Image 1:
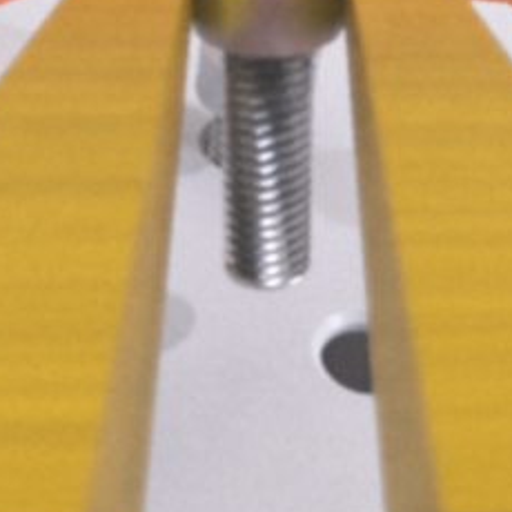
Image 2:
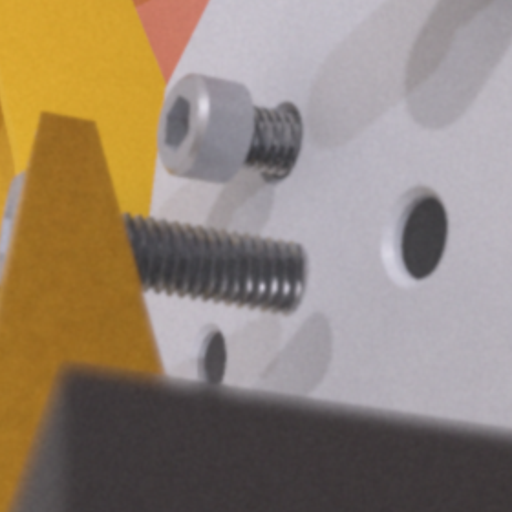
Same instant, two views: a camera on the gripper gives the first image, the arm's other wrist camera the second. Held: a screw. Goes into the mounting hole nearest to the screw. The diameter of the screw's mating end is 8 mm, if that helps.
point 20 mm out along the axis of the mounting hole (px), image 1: (405, 188)
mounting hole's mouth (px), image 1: (367, 351)
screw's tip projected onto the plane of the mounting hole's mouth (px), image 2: (354, 288)
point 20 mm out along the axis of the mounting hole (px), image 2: (238, 207)
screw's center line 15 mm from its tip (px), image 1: (267, 119)
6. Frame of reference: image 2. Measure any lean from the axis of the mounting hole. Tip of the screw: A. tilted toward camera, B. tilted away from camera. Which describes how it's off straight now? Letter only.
A
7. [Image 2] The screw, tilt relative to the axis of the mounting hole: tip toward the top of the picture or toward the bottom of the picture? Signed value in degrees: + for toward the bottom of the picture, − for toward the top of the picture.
1
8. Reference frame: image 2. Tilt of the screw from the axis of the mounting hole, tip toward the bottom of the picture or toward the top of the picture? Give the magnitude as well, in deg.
down, 1°
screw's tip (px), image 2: (295, 279)
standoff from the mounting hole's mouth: 7 mm
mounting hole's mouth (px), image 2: (413, 236)
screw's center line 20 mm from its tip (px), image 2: (110, 248)
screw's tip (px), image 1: (266, 266)
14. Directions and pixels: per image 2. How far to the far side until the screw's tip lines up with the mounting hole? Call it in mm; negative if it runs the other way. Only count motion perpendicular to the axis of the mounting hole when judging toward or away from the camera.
-8
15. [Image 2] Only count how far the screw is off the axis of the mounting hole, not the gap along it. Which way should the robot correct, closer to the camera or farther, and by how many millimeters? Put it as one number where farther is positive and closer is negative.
-8 mm
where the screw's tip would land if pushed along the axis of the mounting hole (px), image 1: (256, 324)
